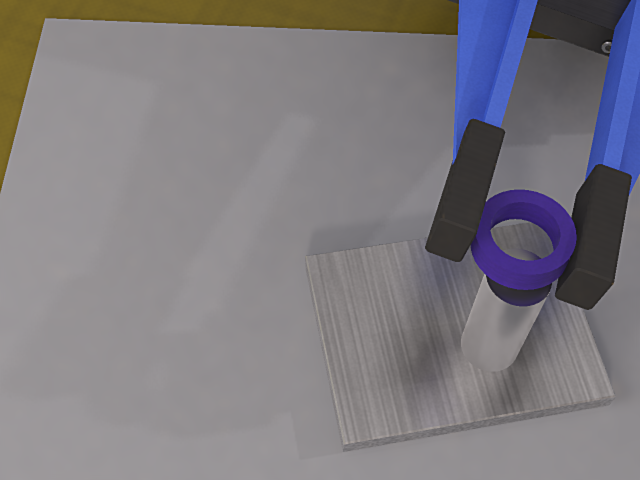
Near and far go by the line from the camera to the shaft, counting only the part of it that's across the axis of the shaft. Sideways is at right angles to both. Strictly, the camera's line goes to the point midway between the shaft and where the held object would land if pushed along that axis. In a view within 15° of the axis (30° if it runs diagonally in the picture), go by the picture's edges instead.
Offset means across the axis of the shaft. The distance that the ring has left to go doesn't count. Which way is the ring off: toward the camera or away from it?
Away from the camera, 6.6 mm.

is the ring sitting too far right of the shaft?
no

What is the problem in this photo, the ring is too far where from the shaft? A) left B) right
A

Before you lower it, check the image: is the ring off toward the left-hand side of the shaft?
Yes
